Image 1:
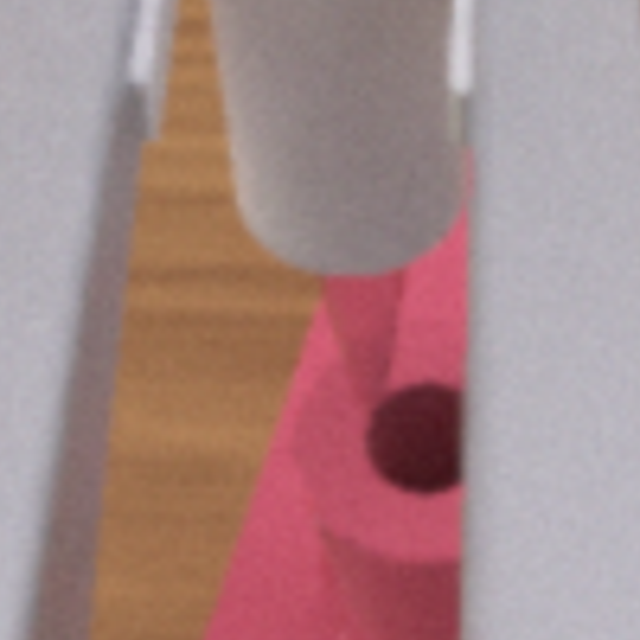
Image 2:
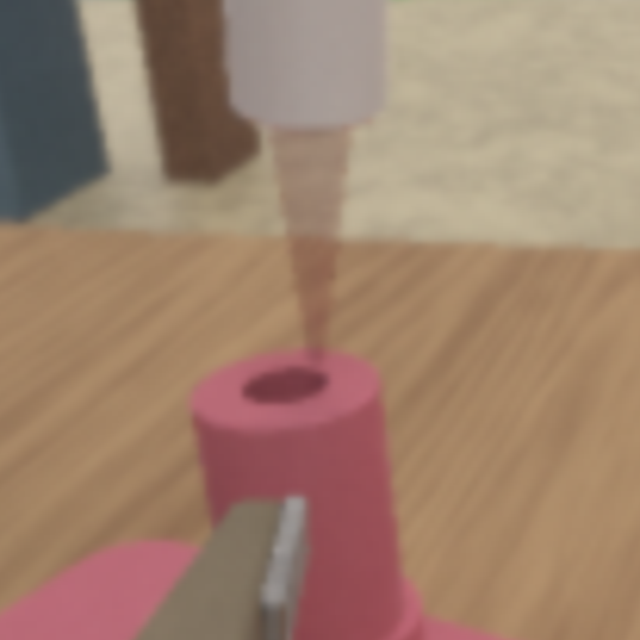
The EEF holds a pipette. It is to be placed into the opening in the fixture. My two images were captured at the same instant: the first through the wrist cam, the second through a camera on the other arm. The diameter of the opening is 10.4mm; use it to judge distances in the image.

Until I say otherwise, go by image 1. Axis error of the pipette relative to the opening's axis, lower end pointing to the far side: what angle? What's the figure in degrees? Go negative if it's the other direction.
-7
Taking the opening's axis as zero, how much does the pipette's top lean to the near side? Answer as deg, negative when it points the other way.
-7
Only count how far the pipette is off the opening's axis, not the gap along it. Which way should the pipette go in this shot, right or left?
It should go right.
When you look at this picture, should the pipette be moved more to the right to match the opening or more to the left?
right
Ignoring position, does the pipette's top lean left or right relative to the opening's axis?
Right
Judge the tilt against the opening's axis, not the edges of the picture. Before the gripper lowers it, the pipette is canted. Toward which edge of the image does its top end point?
Right
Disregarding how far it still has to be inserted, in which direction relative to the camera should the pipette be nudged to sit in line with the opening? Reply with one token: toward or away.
toward
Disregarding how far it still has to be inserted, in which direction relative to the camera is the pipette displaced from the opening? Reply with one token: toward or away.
away
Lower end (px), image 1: [372, 406]
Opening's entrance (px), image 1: [427, 437]
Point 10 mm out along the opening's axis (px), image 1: [414, 391]
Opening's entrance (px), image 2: [285, 385]
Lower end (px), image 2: [316, 359]
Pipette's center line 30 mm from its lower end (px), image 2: [310, 120]
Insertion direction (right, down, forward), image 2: [0.06, 0.89, 0.45]
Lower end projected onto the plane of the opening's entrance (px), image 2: [318, 371]
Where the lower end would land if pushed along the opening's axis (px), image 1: [374, 413]
